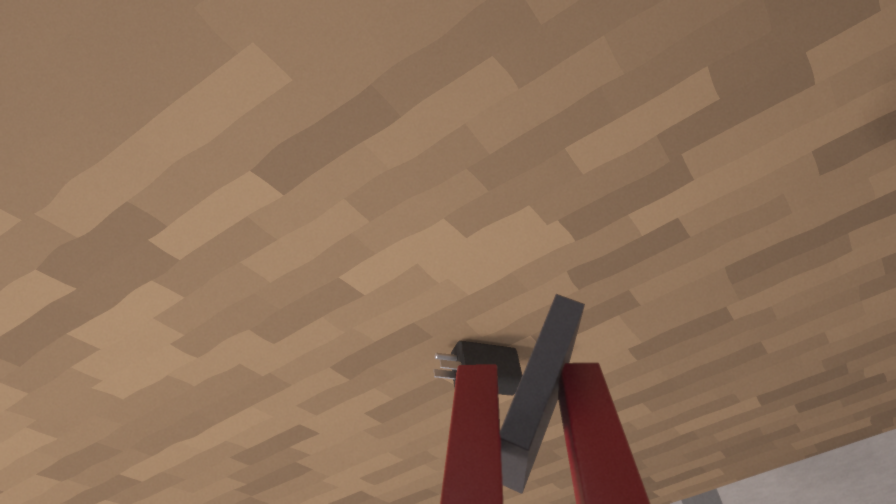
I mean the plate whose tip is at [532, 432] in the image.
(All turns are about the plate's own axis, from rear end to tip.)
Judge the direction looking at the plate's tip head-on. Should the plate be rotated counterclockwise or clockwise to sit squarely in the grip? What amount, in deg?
clockwise, 24°

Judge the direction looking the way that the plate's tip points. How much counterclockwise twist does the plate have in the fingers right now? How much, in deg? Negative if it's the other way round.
-24

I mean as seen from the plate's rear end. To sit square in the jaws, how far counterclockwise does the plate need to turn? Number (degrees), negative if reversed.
24

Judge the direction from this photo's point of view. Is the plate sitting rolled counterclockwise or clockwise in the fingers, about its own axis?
clockwise
